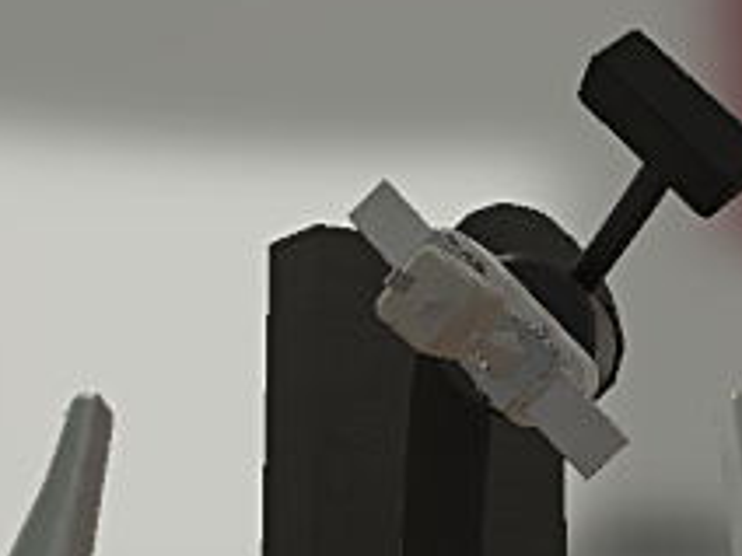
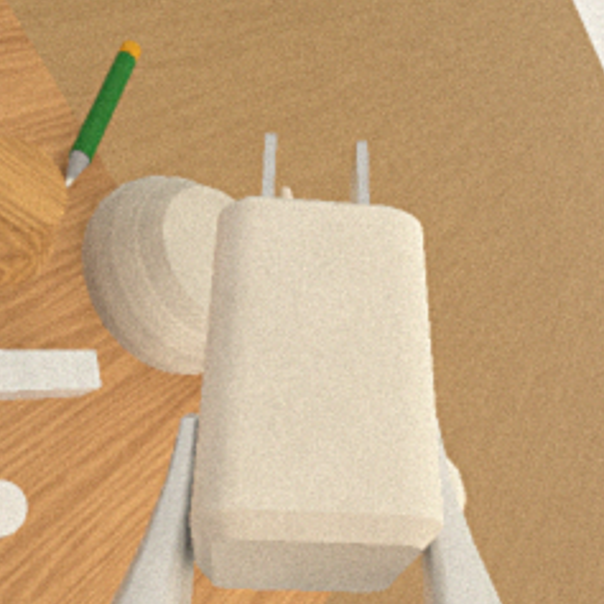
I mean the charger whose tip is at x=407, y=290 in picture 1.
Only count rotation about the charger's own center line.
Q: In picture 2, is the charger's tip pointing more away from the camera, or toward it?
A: away
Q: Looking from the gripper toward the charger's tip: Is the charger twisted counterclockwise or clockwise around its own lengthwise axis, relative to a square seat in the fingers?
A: clockwise
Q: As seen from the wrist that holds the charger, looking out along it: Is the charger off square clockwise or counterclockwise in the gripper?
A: clockwise
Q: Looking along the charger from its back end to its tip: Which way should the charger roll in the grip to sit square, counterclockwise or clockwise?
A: counterclockwise
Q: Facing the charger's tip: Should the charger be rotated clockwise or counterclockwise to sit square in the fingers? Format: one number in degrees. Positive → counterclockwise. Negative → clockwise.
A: -7
